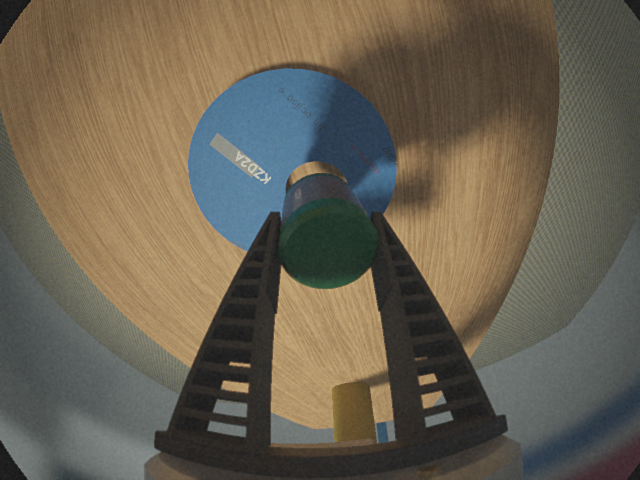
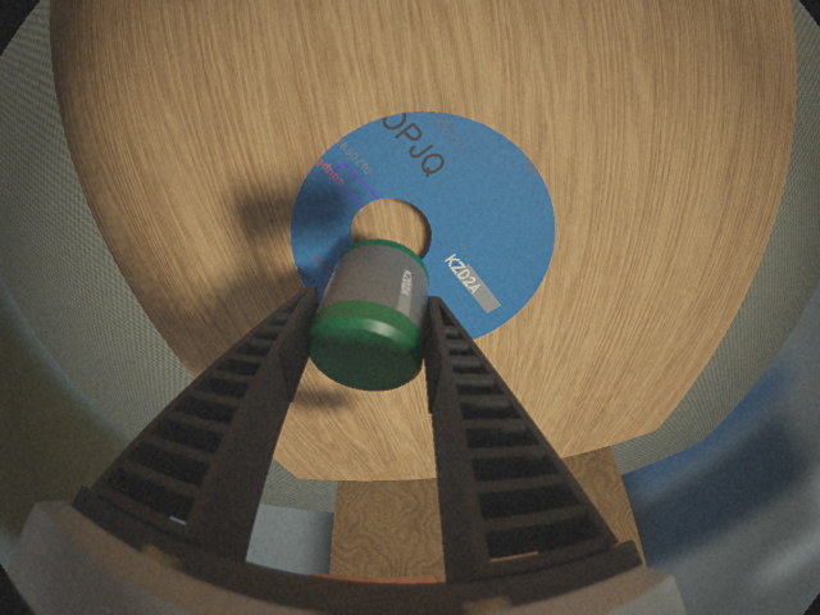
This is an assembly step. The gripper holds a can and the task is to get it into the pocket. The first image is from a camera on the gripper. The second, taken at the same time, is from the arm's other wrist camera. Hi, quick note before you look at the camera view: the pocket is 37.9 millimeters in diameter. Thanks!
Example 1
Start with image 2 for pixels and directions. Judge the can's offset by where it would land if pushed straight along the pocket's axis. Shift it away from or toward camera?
Toward

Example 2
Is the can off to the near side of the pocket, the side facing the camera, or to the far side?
far

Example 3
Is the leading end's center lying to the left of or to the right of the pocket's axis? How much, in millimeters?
left, 1.1 mm

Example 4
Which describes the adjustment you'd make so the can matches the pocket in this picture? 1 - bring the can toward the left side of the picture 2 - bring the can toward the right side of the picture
2

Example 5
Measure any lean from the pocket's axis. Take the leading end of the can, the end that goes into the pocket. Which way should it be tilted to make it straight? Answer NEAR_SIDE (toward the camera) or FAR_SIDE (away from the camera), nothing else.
FAR_SIDE

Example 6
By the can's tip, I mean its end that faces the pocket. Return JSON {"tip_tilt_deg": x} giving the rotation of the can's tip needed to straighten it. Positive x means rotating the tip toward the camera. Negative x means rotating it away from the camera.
{"tip_tilt_deg": -6}

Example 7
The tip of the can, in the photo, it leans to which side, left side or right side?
right

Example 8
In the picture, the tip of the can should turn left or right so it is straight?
left
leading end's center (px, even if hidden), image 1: [319, 206]
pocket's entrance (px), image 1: [316, 191]
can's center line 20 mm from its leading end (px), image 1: [323, 225]
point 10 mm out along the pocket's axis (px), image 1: [316, 198]
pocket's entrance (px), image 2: [390, 237]
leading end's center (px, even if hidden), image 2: [382, 275]
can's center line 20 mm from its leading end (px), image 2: [373, 311]
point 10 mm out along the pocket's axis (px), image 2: [389, 247]
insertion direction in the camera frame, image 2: [-0.02, -0.63, 0.78]
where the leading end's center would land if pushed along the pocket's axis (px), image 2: [386, 245]
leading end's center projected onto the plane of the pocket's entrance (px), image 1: [318, 184]

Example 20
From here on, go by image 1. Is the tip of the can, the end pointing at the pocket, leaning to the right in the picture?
No

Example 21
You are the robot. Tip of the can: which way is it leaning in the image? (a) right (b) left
b
